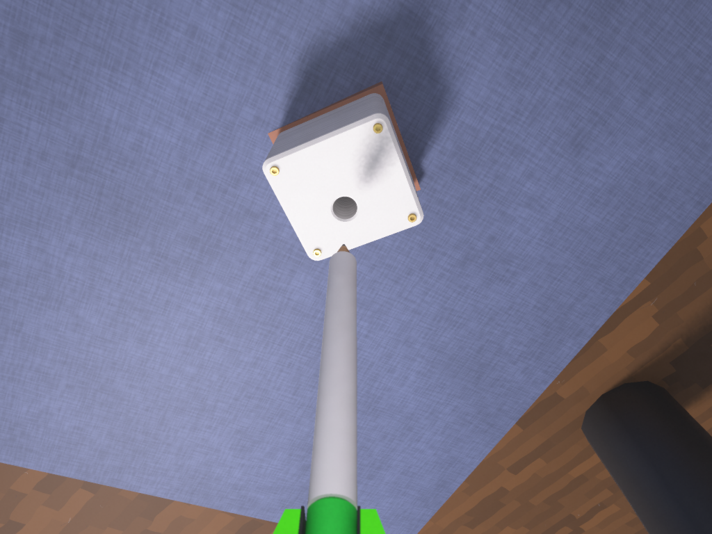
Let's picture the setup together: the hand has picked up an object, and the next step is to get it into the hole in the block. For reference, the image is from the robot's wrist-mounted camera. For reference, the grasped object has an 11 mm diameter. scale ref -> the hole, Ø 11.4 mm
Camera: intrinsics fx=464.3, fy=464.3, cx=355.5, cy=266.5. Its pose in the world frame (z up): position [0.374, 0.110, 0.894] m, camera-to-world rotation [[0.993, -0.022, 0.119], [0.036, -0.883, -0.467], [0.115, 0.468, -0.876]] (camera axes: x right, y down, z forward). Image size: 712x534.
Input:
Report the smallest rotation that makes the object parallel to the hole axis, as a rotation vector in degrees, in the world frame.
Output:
[-2, 0, 0]

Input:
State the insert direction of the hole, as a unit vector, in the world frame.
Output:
[0.11, 0.05, -0.99]

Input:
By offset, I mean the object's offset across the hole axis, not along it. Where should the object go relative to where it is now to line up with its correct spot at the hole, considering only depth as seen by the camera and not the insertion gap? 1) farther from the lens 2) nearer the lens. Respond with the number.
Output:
2

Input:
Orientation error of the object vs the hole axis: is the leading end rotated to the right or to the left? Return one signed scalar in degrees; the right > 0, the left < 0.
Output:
0

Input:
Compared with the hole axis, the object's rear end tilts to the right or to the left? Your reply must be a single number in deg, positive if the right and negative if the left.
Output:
0

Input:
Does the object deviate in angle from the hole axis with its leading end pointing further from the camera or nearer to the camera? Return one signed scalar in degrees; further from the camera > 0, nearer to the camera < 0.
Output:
-2

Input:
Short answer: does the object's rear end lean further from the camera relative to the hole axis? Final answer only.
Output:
yes

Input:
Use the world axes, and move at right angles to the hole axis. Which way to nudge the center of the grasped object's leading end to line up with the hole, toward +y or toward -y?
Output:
+y
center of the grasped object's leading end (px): [343, 244]
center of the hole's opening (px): [344, 208]
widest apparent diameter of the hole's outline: 25 px
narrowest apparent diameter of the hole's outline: 23 px
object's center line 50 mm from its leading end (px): [340, 320]
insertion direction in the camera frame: [0.00, -0.51, 0.86]
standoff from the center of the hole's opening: 22 mm
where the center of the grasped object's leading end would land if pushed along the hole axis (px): [344, 222]
